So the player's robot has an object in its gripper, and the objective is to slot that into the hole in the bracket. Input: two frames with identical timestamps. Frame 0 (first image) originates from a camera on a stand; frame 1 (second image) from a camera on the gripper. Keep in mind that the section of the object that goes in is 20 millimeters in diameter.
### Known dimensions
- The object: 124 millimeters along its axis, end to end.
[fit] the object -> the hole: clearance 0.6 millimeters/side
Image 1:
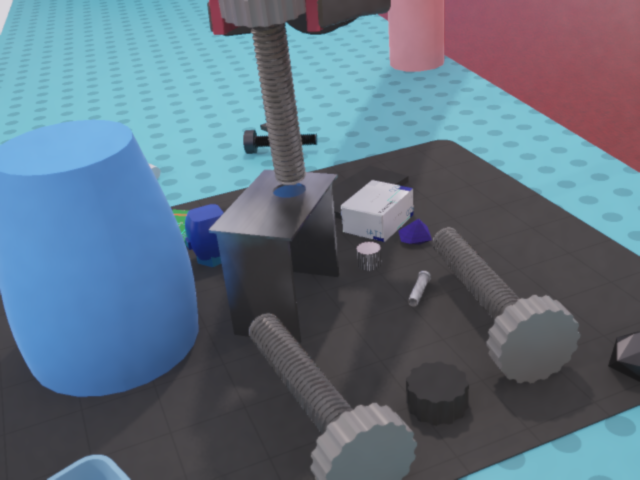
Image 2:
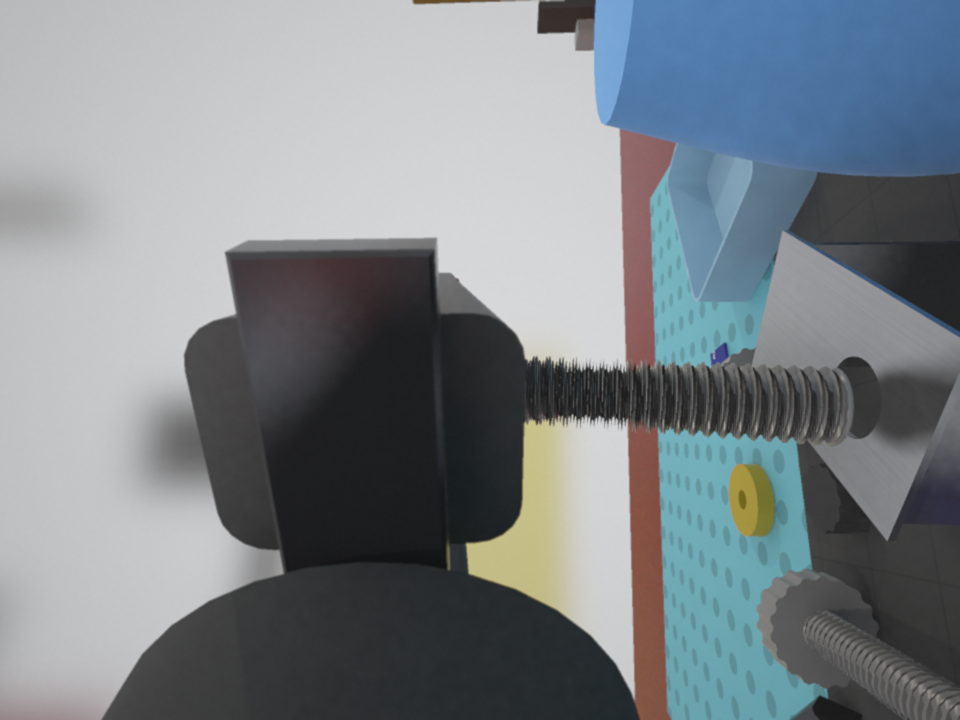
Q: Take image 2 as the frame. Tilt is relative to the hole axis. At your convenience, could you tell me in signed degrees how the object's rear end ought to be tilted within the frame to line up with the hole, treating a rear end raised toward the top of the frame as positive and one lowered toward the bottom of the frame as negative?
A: -3°
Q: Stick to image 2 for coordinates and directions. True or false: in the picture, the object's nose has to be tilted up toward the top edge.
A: True
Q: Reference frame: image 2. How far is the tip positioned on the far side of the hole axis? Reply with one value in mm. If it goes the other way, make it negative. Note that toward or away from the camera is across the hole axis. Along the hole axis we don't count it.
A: -4.4
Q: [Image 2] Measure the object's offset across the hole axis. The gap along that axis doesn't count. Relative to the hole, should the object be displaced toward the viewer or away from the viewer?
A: Away from the viewer
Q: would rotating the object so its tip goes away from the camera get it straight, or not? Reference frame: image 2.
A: yes
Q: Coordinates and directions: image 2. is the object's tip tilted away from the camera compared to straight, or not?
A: no
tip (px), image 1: [290, 176]
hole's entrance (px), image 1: [289, 189]
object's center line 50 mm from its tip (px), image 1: [280, 106]
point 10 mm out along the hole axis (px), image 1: [287, 175]
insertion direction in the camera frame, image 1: [0.08, 0.86, 0.50]
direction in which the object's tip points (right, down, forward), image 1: [0.10, 0.77, 0.63]
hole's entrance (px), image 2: [853, 397]
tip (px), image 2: [837, 406]
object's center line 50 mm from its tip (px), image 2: [630, 395]
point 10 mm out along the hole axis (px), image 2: [813, 397]
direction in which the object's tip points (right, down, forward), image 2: [0.98, 0.04, -0.21]
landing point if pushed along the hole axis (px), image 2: [865, 406]
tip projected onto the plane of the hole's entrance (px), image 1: [291, 186]
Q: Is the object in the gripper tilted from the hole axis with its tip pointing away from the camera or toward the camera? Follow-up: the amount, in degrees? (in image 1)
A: away, 9°
